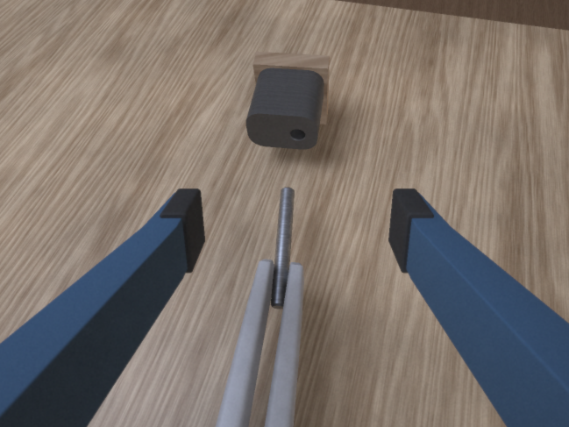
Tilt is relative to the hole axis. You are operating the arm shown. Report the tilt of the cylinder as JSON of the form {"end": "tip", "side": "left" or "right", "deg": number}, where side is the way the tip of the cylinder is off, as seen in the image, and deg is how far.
{"end": "tip", "side": "left", "deg": 5.0}
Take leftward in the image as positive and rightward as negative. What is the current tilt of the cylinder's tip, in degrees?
5.0°
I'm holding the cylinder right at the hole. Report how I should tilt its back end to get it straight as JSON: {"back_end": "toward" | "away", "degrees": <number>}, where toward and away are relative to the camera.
{"back_end": "toward", "degrees": 3.7}
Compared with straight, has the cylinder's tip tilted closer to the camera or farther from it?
Closer to the camera.
